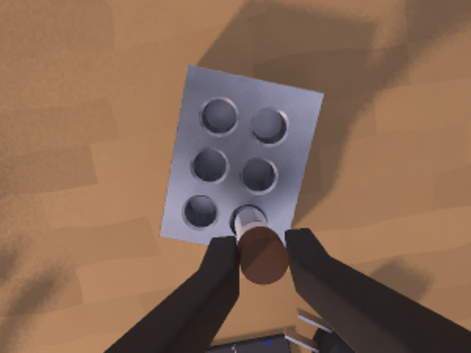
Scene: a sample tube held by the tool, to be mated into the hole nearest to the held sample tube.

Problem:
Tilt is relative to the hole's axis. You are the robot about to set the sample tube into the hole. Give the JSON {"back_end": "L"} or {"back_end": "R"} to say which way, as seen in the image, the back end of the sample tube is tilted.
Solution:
{"back_end": "R"}

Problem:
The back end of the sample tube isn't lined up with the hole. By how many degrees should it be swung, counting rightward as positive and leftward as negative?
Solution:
-5°

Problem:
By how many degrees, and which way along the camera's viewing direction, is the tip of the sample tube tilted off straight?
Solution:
4° away from the camera

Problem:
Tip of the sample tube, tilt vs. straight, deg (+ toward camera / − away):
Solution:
-4°
